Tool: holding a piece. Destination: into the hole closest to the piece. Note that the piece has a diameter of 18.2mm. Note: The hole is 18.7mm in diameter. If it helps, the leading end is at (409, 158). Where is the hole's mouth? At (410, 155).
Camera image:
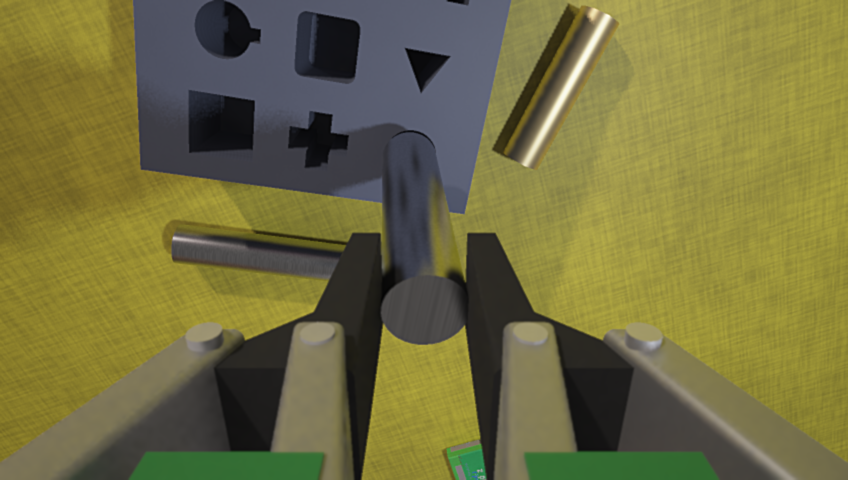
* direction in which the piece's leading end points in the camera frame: [-0.07, -0.52, 0.85]
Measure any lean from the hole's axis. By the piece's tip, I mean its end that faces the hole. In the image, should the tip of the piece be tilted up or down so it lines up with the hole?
down
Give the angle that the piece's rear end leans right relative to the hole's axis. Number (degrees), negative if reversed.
-1
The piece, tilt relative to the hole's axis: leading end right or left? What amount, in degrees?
right, 1°
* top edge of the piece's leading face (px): (409, 132)
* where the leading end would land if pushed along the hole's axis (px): (407, 149)
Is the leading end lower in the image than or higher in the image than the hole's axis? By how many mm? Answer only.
higher, 2.4 mm
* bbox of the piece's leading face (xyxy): [382, 132, 436, 182]
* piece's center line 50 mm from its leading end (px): (417, 234)
